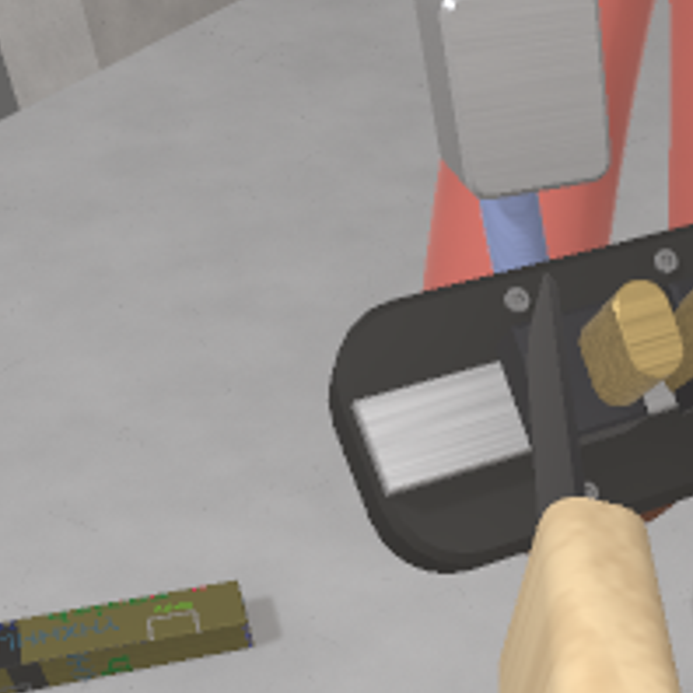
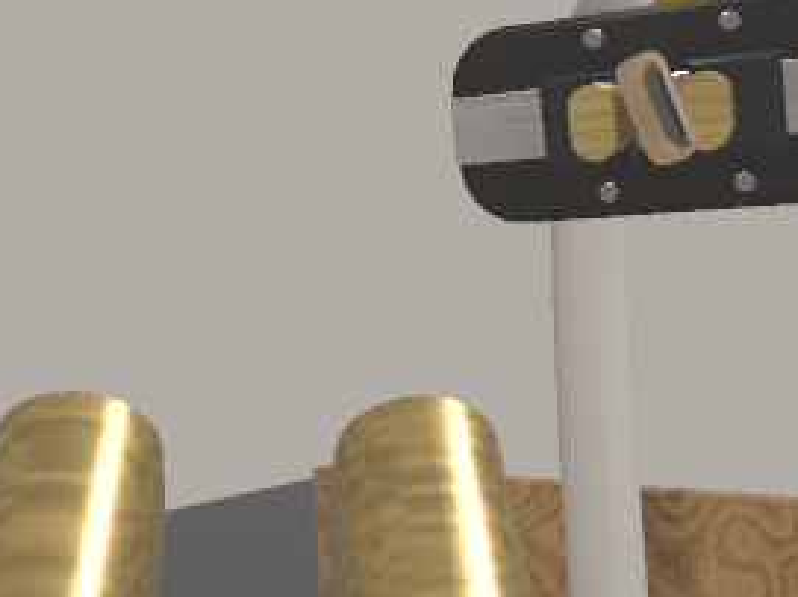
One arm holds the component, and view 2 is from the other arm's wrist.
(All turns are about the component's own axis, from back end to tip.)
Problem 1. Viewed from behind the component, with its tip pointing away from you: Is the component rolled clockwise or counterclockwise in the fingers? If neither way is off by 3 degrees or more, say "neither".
Clockwise
